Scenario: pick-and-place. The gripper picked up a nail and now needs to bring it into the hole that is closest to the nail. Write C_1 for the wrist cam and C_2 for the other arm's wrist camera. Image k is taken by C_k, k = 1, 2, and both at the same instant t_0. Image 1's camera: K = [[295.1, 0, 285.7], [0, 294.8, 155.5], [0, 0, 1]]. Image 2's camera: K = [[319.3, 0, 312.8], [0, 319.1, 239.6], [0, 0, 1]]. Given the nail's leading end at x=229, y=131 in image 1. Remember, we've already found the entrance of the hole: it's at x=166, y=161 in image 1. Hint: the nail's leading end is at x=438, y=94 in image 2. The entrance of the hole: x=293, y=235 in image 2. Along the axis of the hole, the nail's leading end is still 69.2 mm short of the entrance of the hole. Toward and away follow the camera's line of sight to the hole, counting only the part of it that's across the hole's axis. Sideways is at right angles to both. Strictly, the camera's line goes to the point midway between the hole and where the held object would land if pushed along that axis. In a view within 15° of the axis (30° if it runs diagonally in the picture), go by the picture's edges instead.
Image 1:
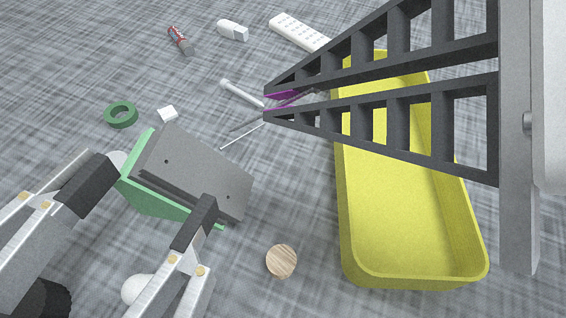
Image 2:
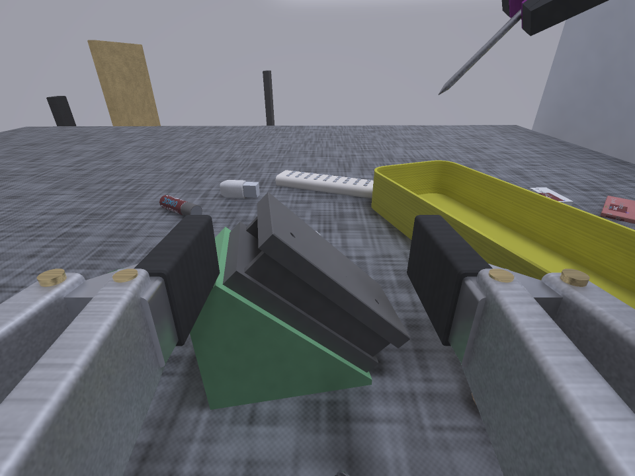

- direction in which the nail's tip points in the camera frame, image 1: [-0.73, 0.25, 0.64]
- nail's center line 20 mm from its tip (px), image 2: x=489, y=44
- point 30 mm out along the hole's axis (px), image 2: x=349, y=179
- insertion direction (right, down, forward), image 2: [-0.70, 0.67, 0.24]
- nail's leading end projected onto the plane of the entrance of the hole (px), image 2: x=293, y=237
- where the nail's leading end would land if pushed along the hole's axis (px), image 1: x=165, y=163
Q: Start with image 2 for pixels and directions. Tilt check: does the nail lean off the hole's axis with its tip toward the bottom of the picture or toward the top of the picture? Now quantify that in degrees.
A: 0 degrees
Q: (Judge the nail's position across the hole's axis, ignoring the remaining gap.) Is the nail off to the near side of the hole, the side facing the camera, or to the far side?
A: near
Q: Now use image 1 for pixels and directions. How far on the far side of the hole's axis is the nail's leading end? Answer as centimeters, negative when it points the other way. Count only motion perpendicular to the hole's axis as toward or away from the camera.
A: -0.1
